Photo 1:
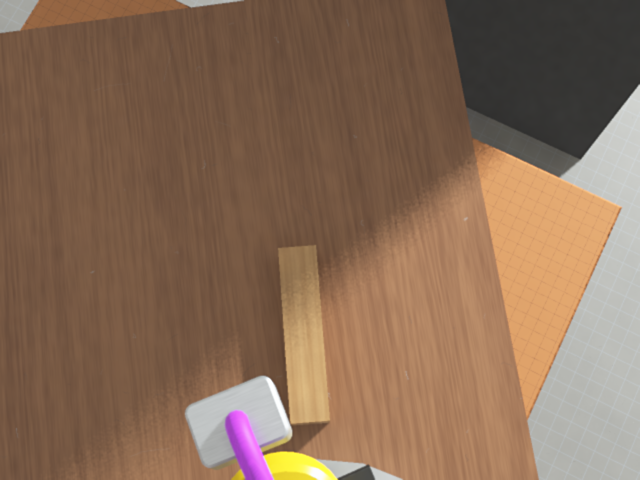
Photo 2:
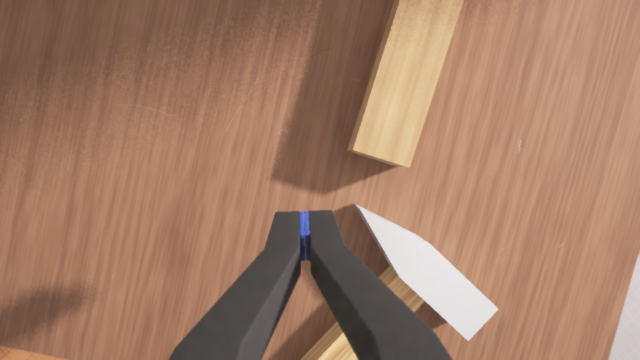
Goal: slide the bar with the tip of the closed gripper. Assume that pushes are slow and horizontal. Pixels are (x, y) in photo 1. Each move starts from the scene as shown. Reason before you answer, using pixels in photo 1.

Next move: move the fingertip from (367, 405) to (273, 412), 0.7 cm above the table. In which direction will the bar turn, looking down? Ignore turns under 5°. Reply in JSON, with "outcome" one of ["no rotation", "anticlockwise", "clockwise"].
Center of mass: (303, 334)
Looking along the push, its line passes 6.0 cm left of the center of mass.
Pushing on the left turns it clockwise.
Answer: {"outcome": "clockwise"}

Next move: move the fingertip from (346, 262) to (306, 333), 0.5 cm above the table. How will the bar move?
Center of mass: (303, 334)
Looking along the push, its line passes 0.1 cm left of the center of mass.
The fingertip meets that side 56° from head-on, so it slides along it, and the force ends up right of the center of mass.
That turns it counterclockwise.
Answer: It slides, and turns counterclockwise by about 15° (seen from above).

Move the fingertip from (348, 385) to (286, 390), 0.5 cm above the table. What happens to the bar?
Center of mass: (303, 334)
Looking along the push, its line passes 4.3 cm left of the center of mass.
Pushing on the left turns it clockwise.
Answer: It slides, and turns clockwise by about 30° (seen from above).

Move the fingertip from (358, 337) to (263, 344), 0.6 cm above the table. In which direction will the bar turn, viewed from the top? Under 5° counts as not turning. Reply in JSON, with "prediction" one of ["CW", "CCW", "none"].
Center of mass: (303, 334)
Looking along the push, its line passes 0.5 cm left of the center of mass.
Pushing on the left turns it clockwise.
Answer: {"prediction": "CW"}

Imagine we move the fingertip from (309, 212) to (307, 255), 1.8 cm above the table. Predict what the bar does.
Center of mass: (303, 334)
The line of the push goes through the center of mass.
That leaves almost no lever to turn it.
Answer: It slides along with almost no turn.

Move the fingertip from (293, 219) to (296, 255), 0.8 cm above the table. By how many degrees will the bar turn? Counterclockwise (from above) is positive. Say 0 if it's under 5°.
Center of mass: (303, 334)
The line of the push goes through the center of mass.
That leaves almost no lever to turn it.
Answer: 0

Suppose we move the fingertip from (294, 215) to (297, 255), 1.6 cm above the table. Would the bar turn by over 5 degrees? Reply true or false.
Center of mass: (303, 334)
The line of the push goes through the center of mass.
That leaves almost no lever to turn it.
Answer: false
